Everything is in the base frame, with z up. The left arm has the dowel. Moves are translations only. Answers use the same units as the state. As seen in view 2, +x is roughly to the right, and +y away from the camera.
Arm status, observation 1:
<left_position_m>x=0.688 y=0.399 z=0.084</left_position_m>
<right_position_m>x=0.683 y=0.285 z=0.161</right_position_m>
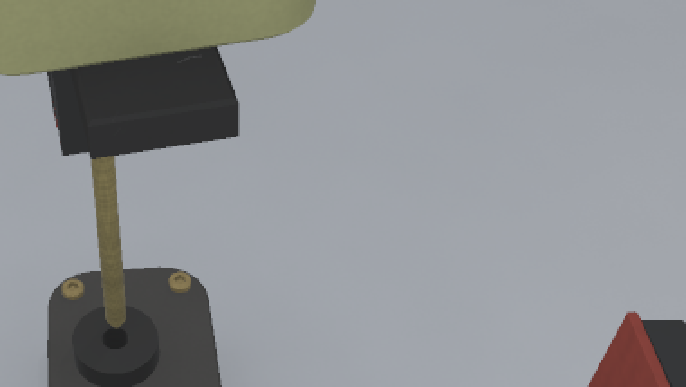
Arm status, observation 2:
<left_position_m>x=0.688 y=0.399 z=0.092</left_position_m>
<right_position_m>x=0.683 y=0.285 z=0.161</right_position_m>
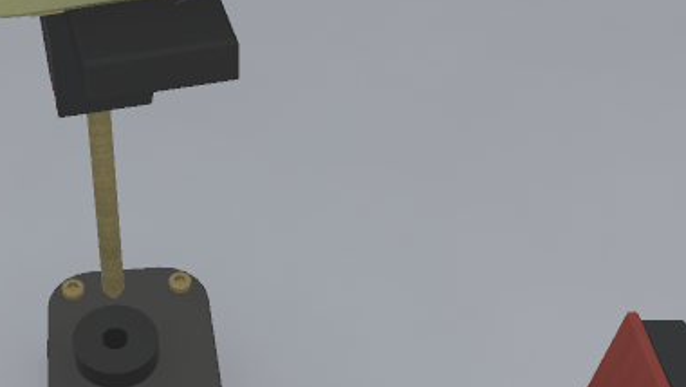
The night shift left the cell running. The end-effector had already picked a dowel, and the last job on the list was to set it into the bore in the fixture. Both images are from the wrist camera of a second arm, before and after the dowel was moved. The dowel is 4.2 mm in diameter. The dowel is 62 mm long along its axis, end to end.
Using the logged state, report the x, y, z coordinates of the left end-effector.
x=0.688 y=0.399 z=0.092
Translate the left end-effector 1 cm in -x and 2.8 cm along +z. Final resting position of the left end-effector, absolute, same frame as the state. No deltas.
x=0.678 y=0.399 z=0.120
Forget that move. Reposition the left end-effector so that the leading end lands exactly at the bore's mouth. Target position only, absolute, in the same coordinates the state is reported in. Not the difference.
x=0.688 y=0.396 z=0.083
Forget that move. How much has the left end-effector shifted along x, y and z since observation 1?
x=0.000 y=0.000 z=0.008
